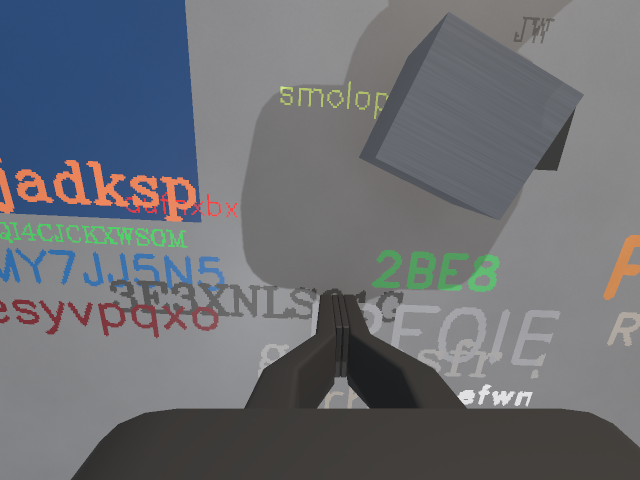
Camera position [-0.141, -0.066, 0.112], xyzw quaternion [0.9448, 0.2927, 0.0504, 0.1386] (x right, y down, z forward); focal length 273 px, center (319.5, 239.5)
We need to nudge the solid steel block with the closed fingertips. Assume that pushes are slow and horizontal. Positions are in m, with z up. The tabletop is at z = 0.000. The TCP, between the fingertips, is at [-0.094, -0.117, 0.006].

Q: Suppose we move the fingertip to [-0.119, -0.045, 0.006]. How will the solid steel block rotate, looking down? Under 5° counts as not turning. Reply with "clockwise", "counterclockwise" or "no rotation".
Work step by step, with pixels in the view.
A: The push goes from [336, 317] to [395, 144].
In the view, it goes mostly up.
The center of mass is at [450, 131]. Projected to the push's height, it's at [437, 134].
The push's line passes left of the center of mass.
Pushing up, left of the center of mass, turns it clockwise.
Answer: clockwise

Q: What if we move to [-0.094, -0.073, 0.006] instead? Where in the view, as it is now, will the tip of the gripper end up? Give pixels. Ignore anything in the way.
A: [399, 238]

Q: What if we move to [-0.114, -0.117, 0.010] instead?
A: [299, 300]
